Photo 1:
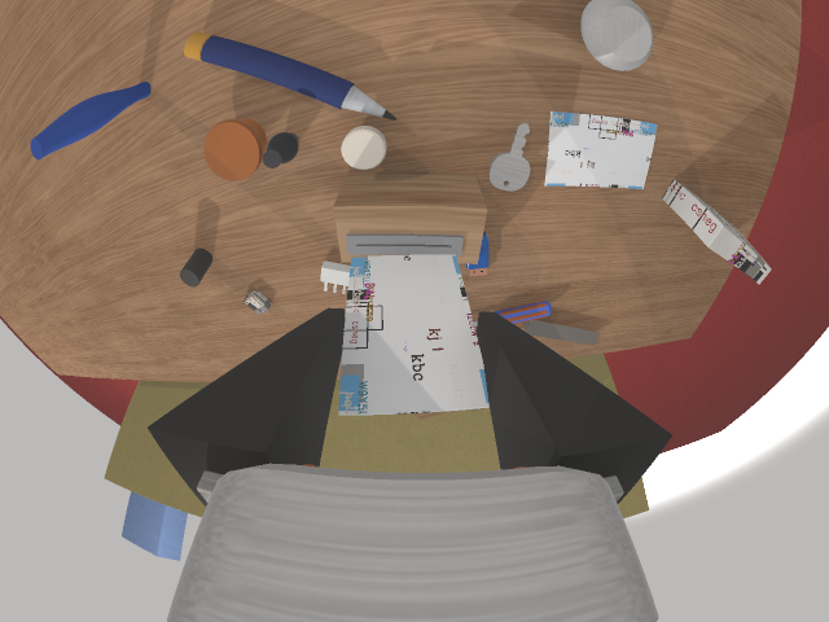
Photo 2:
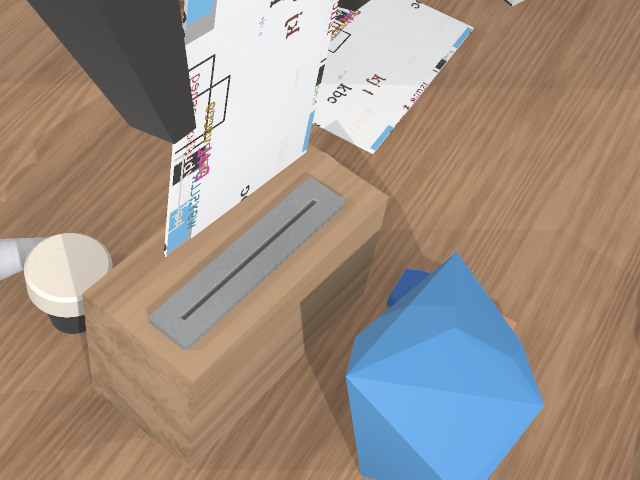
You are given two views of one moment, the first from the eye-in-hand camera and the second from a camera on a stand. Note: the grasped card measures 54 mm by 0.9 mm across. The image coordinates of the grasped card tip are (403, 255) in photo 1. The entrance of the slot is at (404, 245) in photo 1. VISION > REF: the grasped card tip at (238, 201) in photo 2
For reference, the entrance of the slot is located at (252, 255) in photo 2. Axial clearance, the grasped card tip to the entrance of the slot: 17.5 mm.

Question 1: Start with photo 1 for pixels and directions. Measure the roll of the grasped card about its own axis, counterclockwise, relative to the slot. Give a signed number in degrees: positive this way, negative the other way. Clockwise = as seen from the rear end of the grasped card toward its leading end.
-1
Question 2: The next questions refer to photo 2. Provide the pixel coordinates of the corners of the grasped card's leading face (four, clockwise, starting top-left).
(167, 252), (300, 153), (302, 155), (170, 254)
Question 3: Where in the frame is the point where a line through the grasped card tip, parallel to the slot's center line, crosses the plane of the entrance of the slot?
(235, 242)
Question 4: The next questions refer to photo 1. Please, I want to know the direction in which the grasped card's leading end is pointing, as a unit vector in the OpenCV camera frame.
[-0.07, -0.74, 0.67]
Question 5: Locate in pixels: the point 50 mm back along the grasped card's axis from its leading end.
(410, 331)
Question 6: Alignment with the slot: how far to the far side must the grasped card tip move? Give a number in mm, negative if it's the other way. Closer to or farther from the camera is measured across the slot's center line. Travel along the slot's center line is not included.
6.3
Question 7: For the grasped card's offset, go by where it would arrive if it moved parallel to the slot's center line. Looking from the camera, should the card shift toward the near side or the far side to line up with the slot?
Far side
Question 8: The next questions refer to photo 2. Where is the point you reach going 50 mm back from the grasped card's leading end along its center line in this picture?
(262, 49)
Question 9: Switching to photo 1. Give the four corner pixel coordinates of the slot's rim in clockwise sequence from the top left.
(358, 244), (450, 245), (450, 247), (358, 246)
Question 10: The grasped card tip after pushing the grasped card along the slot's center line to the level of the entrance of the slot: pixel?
(404, 236)
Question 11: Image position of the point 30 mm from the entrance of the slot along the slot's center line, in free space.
(402, 280)
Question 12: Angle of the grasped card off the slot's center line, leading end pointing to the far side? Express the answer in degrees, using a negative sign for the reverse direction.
0
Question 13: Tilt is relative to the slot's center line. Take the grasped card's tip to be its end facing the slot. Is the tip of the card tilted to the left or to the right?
The tip is tilted to the left.
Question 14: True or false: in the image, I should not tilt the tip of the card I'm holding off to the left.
True
